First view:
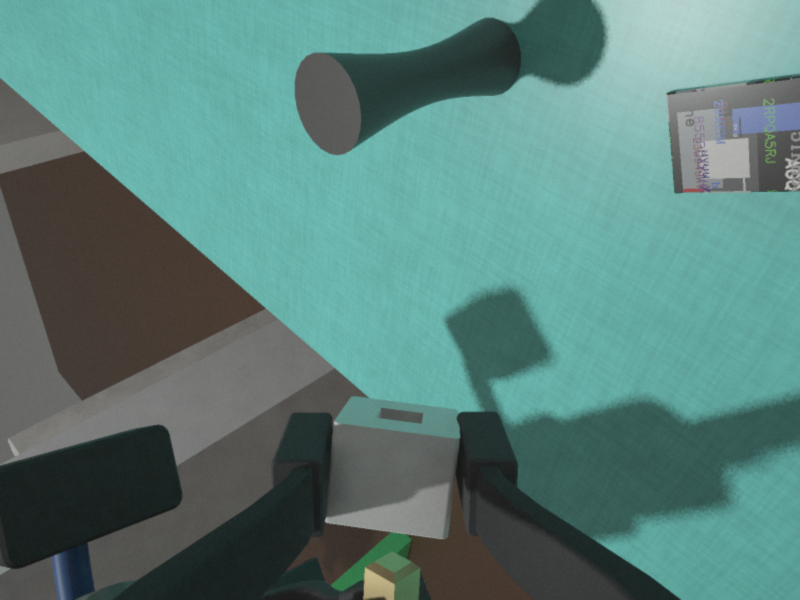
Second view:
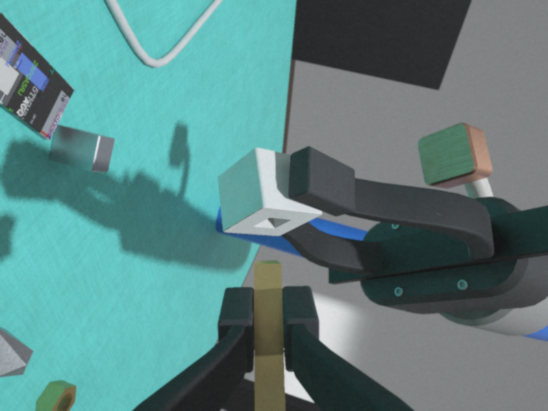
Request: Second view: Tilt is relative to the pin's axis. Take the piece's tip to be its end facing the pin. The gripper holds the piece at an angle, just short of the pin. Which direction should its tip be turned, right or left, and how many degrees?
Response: Left, 7 degrees
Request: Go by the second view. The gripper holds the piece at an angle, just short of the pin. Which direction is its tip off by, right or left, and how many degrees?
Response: Right, 7 degrees
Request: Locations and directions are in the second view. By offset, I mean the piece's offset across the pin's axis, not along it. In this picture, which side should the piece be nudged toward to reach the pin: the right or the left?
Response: It should be nudged toward the left.
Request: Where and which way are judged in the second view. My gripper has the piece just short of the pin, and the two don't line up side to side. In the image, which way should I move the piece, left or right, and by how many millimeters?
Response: Left, 2 mm
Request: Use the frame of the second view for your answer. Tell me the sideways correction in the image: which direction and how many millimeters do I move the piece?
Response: Left, 2 mm
